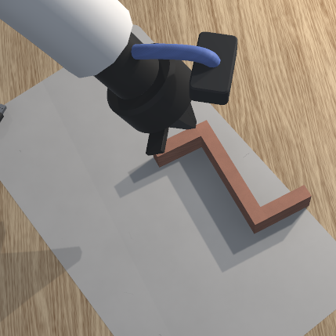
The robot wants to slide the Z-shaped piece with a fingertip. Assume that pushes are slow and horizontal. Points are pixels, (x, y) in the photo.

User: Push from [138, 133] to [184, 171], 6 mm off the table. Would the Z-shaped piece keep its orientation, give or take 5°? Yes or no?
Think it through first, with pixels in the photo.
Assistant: In the photo, it goes mostly right.
The center of mass is at [229, 175].
The push's line passes below the center of mass.
Pushing right, below the center of mass, turns it counterclockwise.
Answer: No
